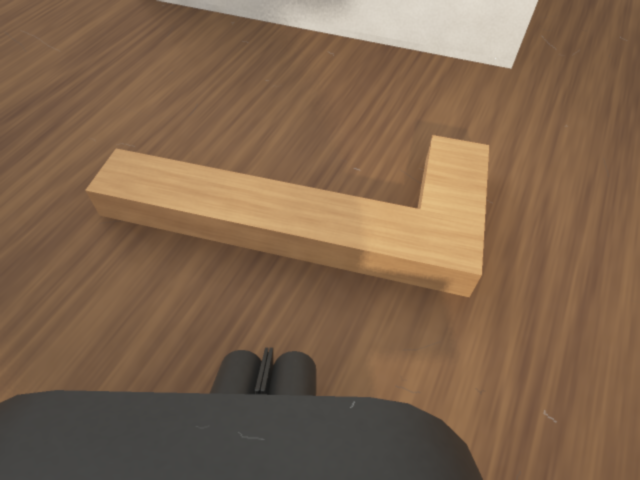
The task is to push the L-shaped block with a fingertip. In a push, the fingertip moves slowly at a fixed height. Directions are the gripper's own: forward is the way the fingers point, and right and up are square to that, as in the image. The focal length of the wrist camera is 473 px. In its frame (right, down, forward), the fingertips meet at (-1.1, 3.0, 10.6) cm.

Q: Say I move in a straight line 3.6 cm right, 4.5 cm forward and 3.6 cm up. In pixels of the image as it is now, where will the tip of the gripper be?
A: (405, 188)

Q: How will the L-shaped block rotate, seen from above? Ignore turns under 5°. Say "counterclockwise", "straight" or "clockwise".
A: counterclockwise

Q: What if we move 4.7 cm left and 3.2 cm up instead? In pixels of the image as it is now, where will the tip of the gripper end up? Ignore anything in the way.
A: (41, 232)
